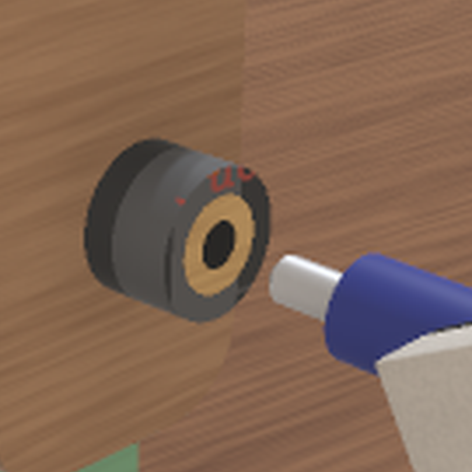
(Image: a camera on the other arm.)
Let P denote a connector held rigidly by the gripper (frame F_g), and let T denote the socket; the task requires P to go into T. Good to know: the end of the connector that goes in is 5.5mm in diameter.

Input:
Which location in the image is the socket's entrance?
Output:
(218, 244)

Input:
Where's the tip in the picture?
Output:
(280, 276)

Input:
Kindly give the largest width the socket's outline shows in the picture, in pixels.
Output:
52 px

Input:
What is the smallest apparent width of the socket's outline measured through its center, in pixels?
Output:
31 px

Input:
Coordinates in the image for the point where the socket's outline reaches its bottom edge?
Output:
(209, 269)

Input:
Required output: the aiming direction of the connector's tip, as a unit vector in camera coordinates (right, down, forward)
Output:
[-0.75, -0.31, 0.58]

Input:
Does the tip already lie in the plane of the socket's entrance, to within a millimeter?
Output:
no

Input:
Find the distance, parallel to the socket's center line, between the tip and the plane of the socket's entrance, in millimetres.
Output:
10.4 mm

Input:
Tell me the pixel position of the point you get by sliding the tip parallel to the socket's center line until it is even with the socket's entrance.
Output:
(208, 250)

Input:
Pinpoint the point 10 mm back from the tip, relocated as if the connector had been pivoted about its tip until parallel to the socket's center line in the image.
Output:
(352, 303)

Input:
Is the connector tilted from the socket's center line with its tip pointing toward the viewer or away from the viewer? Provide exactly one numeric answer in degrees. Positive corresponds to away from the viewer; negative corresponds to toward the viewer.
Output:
0
